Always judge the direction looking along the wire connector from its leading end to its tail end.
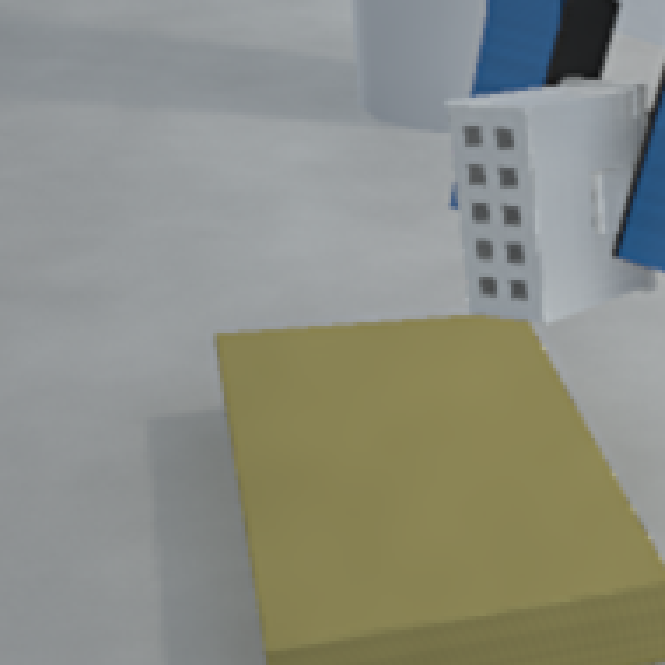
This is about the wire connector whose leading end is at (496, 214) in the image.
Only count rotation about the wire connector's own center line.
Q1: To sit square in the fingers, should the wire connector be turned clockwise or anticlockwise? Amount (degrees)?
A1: Clockwise, 9.4°
